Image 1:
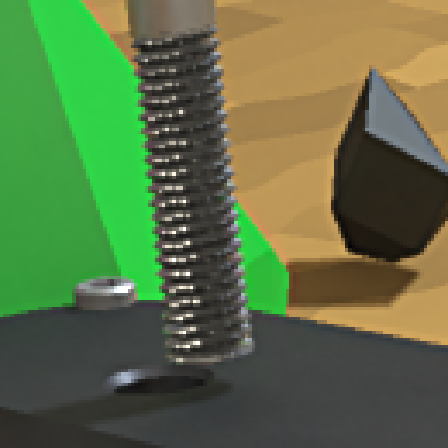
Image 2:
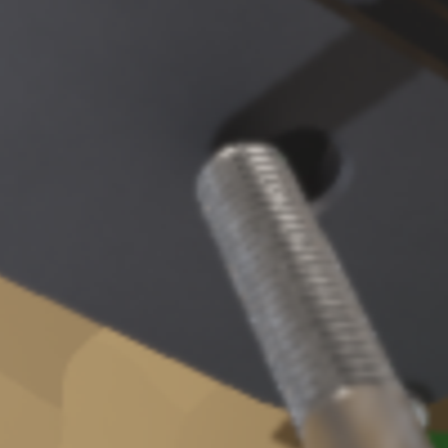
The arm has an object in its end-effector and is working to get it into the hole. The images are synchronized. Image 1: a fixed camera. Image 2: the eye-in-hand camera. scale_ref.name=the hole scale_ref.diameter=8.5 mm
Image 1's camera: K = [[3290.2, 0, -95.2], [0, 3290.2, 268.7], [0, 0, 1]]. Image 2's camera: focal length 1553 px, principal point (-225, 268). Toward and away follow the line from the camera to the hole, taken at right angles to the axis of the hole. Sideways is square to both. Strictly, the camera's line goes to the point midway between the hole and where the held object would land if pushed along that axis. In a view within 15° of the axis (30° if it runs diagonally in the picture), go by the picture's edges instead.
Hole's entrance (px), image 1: (158, 379)
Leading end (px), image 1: (210, 355)
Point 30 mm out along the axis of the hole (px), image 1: (126, 52)
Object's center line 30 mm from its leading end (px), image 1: (172, 21)
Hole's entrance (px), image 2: (294, 176)
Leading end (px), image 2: (241, 178)
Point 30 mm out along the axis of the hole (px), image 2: (413, 416)
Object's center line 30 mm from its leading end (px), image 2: (360, 432)
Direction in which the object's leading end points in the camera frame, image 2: [-0.05, -0.63, 0.77]
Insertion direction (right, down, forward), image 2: [-0.02, -0.62, 0.79]
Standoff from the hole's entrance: 2.7 mm
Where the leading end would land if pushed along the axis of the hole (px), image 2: (233, 160)
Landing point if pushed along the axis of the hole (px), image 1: (213, 385)
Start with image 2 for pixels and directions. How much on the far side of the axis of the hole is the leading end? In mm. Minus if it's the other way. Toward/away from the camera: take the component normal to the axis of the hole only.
-4.4
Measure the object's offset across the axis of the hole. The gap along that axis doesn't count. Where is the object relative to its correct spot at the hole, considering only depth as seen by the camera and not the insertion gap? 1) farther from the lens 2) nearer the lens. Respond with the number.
2
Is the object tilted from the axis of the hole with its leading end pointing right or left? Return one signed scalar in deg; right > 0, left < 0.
-1
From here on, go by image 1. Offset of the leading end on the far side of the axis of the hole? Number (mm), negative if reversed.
-3.6
